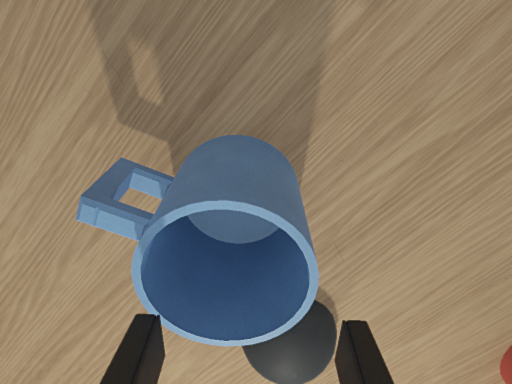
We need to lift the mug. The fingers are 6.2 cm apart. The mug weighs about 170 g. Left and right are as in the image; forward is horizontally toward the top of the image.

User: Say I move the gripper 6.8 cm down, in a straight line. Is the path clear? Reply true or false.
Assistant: false
